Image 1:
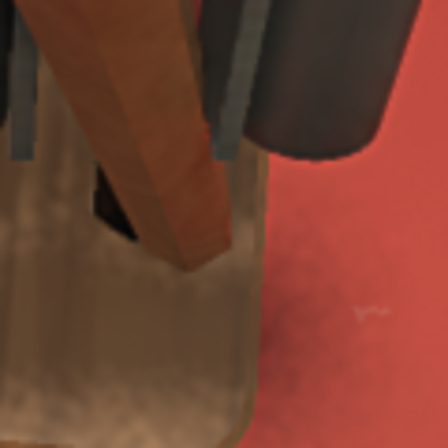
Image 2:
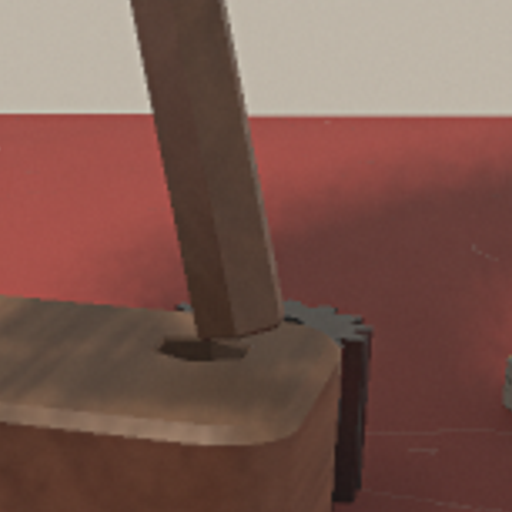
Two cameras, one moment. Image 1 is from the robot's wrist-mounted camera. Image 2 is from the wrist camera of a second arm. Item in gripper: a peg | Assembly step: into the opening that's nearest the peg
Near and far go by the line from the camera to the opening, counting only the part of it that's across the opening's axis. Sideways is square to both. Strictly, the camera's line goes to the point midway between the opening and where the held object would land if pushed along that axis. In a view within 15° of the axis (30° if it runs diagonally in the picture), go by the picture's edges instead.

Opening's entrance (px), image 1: (137, 193)
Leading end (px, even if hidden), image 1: (188, 227)
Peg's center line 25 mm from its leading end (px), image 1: (164, 157)
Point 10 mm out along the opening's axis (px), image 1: (150, 167)
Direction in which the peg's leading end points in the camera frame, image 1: [0.24, 0.22, 0.94]
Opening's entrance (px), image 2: (200, 348)
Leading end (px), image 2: (242, 329)
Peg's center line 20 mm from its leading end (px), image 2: (205, 142)
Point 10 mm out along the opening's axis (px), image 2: (205, 257)
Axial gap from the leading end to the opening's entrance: 3.5 mm
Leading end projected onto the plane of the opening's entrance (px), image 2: (240, 362)
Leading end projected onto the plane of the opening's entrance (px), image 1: (183, 234)
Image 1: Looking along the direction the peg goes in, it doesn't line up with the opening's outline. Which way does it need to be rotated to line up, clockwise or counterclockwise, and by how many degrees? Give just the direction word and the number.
clockwise 6
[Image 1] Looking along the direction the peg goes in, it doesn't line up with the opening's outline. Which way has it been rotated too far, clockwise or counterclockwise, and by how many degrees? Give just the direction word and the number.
counterclockwise 6
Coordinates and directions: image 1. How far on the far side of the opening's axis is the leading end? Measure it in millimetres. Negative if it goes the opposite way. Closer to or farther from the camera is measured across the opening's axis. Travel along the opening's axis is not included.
-1.4
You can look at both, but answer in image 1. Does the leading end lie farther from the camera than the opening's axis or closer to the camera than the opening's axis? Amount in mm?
1.4 mm closer
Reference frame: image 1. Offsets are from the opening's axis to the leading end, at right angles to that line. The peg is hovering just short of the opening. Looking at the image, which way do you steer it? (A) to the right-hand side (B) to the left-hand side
B
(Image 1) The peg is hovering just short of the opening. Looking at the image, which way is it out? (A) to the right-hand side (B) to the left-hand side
A
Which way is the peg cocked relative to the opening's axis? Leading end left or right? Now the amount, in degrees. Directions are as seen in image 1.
12° right
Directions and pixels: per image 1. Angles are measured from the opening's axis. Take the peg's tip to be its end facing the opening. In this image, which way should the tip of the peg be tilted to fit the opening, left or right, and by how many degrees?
Left, 12 degrees
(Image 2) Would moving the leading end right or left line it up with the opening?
Left
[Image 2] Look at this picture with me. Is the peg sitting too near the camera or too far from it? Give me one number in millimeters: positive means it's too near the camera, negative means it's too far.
+5.0 mm
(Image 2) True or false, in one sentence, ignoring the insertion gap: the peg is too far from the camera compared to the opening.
False, it is not too far from the camera.
